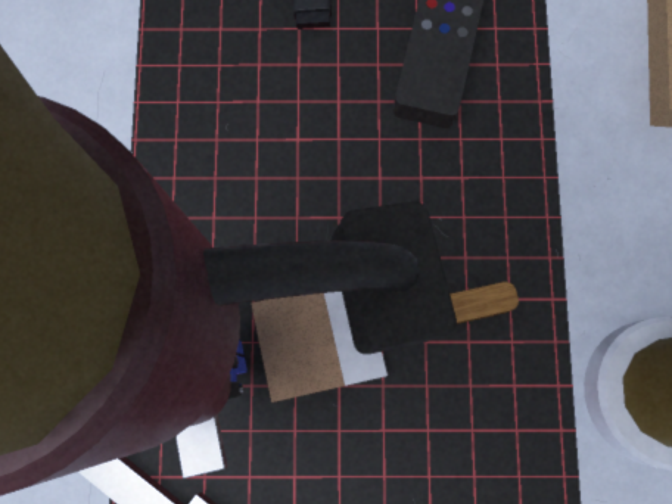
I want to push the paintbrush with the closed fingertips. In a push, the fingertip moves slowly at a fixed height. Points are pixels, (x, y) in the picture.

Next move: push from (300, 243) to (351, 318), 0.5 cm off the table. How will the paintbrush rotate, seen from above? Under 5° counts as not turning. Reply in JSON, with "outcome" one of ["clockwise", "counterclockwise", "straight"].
{"outcome": "straight"}
